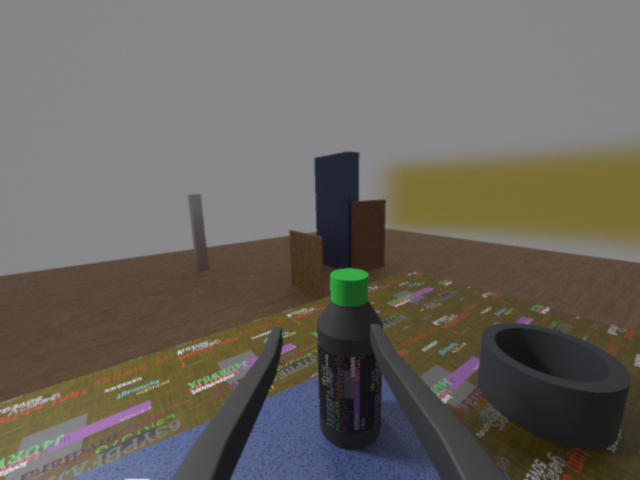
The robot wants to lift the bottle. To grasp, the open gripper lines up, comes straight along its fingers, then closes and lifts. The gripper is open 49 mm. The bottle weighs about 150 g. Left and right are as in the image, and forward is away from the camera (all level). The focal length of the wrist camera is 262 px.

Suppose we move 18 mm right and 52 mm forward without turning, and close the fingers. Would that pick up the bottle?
Yes.

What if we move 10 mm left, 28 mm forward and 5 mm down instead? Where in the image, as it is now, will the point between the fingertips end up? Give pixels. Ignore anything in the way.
(311, 318)

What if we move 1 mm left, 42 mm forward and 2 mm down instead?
(323, 305)

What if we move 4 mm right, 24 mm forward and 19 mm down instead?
(332, 340)

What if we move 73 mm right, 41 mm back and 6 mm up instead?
(512, 371)
